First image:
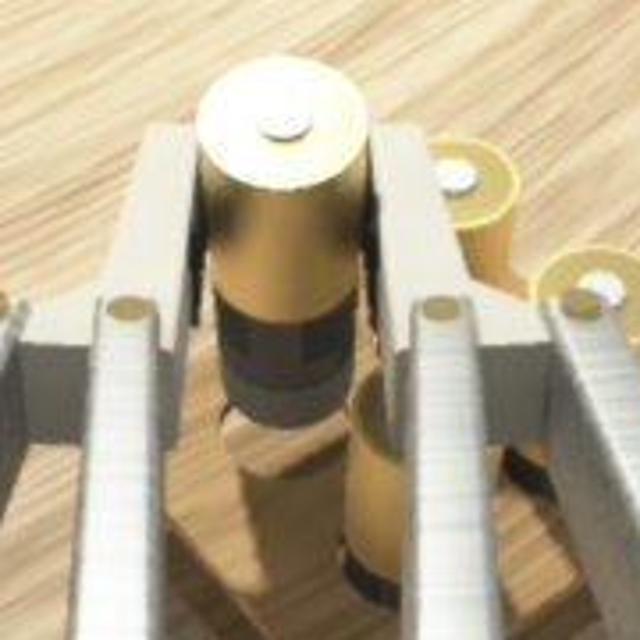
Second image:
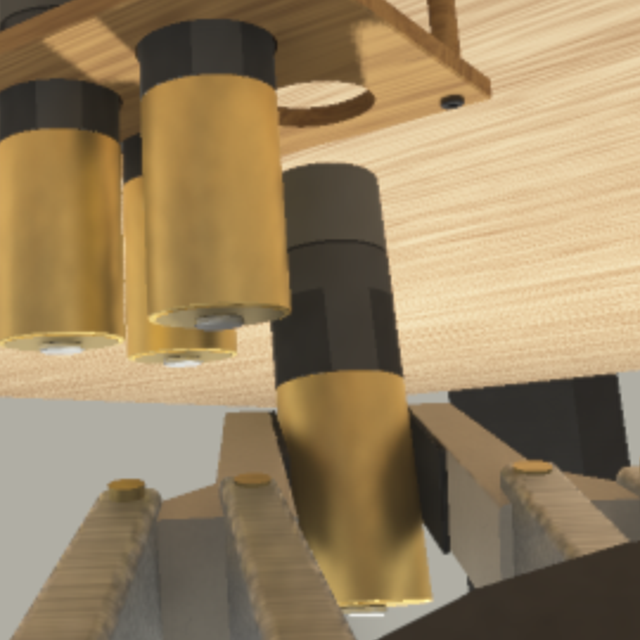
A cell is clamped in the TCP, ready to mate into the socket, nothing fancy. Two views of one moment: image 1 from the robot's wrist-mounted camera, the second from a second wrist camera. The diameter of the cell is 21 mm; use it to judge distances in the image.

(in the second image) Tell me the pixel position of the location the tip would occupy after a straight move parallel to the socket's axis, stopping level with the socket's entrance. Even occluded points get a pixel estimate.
x=312, y=106
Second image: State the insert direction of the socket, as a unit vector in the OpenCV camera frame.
[-0.04, -0.97, 0.24]
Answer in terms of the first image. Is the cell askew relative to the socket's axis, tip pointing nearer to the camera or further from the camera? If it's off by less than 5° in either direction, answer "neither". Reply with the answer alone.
Further
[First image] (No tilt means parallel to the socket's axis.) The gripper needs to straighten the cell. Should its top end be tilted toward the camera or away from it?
away
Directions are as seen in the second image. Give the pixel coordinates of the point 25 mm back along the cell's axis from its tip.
x=332, y=321
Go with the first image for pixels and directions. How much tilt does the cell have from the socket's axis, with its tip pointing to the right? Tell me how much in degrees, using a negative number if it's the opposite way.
1
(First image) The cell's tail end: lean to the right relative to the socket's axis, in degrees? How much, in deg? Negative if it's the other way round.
-1
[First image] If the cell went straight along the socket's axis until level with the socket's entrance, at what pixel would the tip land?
x=287, y=425
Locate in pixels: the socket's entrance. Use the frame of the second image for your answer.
x=313, y=105
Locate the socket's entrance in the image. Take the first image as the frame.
x=286, y=426
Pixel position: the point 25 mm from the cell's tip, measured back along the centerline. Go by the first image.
x=286, y=299
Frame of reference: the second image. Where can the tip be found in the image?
x=318, y=187
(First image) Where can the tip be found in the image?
x=287, y=374
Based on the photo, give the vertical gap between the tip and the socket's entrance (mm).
15.3
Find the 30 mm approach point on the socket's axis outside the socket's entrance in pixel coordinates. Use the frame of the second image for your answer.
x=325, y=267
